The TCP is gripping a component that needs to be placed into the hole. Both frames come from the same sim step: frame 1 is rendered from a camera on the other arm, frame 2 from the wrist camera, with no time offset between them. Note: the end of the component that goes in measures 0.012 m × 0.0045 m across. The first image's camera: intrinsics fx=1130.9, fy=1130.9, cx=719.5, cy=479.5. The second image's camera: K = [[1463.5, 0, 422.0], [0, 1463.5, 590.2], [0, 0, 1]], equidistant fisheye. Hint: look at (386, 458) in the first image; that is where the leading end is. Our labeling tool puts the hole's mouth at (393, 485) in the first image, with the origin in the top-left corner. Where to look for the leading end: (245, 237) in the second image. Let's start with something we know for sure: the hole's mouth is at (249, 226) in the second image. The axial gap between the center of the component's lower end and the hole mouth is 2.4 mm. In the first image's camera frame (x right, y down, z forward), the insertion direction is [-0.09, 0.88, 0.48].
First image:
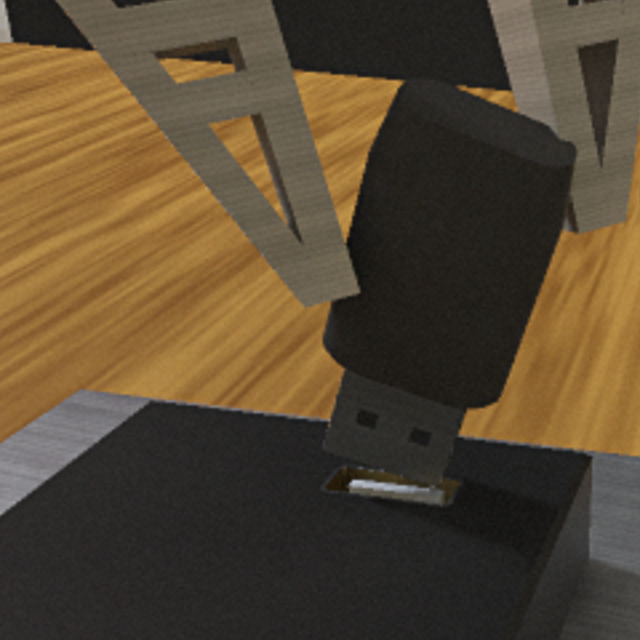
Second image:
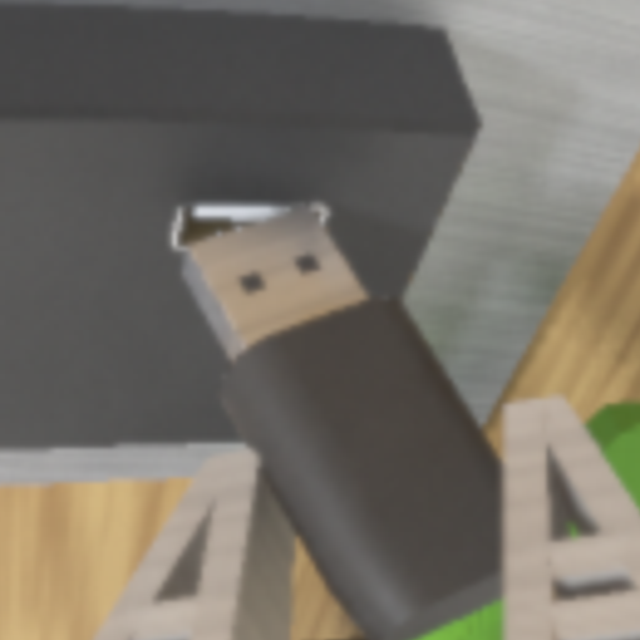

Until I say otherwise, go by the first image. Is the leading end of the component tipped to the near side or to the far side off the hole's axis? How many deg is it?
12 deg to the far side

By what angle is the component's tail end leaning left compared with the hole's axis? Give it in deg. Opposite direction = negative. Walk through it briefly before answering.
Leading end at (386, 458)
30 mm back along its center line: (465, 200)
If it were straight, that would be at (368, 161)
The difference has a component of 93.4 px right
At about 11.69 px/mm, that's 93.4 / 11.69 = 8.0 mm
Its tail end leans asin(8.0 / 30) = 15° that way, so its leading end points left
So: -15

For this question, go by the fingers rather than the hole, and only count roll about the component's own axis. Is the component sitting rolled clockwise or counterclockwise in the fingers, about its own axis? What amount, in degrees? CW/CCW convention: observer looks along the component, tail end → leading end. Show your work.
Across its leading end, its midline runs from (327, 439) to (443, 477)
Square in the fingers, that would run from (327, 459) to (441, 457)
So it's rolled about 31° clockwise
So: 31 deg clockwise

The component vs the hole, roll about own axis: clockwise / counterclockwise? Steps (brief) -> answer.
Across its leading end, its midline runs from (327, 439) to (443, 477)
Matched to the hole, that would run from (329, 435) to (441, 481)
So it's rolled about 7° counterclockwise
So: Counterclockwise
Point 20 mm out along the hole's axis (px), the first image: (382, 298)
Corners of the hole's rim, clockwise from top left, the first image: (342, 466), (461, 481), (446, 505), (322, 489)
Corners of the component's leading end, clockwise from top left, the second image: (186, 243), (310, 202), (301, 232), (180, 273)
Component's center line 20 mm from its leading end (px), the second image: (355, 423)
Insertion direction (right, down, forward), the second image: [-0.24, -0.86, 0.44]
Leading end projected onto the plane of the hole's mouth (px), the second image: (241, 217)
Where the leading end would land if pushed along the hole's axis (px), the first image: (387, 479)

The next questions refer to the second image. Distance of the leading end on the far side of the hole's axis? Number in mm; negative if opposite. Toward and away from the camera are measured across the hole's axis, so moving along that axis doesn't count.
-1.3

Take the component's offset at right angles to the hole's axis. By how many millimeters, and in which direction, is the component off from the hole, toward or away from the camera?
1.3 mm toward the camera
